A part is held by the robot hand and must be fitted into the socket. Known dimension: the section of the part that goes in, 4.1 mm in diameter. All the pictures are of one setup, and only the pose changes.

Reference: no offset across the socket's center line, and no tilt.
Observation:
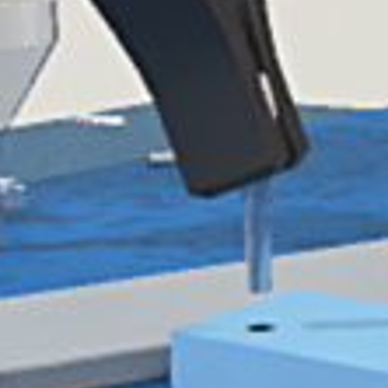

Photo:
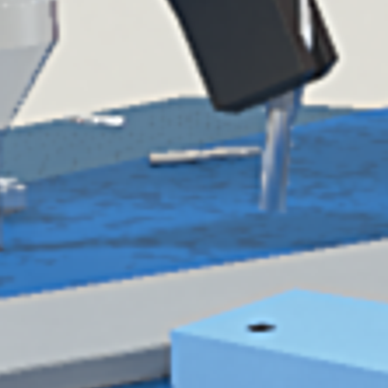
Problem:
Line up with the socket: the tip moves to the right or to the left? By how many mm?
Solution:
Left, 2.4 mm

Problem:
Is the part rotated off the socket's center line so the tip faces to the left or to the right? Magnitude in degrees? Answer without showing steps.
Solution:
Left, 6°

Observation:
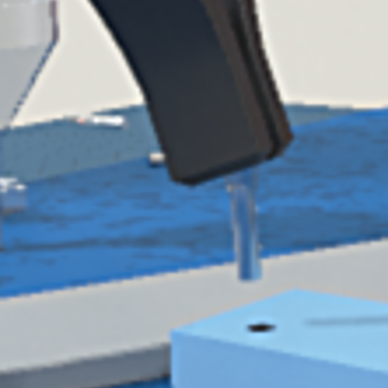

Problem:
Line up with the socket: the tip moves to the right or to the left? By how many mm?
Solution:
Right, 1.5 mm

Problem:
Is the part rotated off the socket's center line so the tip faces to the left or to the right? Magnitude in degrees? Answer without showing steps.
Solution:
Right, 3°

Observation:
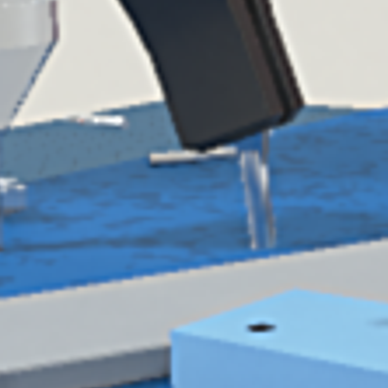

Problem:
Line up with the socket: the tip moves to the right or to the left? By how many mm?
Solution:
Left, 1.1 mm

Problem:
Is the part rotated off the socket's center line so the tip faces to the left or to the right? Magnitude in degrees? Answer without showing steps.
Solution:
Right, 6°

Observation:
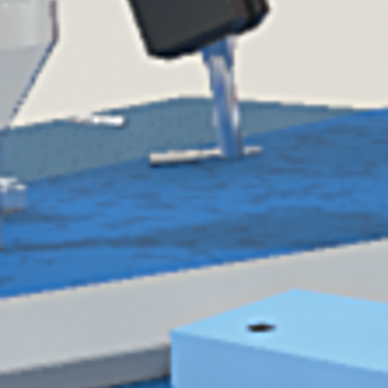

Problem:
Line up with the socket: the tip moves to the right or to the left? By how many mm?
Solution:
Right, 3.8 mm

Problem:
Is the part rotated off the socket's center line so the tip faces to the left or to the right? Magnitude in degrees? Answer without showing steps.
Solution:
Right, 6°
